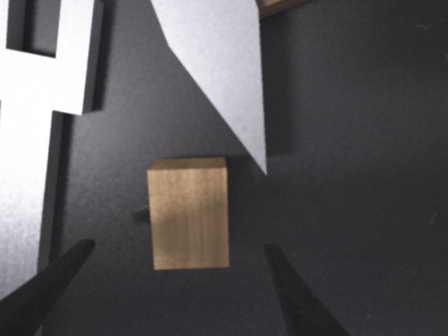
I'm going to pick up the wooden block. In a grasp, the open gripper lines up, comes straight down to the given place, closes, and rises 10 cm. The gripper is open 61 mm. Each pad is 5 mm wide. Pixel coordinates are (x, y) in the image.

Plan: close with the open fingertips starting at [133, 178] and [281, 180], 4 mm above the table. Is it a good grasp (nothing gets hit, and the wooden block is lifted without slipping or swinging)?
Yes.
